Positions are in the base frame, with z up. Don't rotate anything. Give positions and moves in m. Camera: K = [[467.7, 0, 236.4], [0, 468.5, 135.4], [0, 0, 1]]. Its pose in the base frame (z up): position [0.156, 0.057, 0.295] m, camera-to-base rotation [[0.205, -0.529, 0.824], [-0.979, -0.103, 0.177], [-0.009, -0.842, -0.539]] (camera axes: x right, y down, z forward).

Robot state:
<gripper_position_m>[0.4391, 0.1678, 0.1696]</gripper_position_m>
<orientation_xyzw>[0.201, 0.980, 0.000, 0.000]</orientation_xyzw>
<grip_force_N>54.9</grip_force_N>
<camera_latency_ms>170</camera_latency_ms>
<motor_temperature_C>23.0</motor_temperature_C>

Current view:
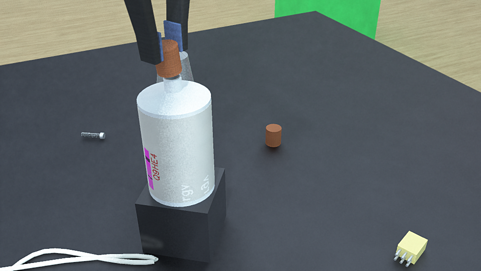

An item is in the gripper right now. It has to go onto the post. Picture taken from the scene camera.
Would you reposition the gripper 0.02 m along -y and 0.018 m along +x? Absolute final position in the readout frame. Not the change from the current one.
[0.4571, 0.1478, 0.1696]
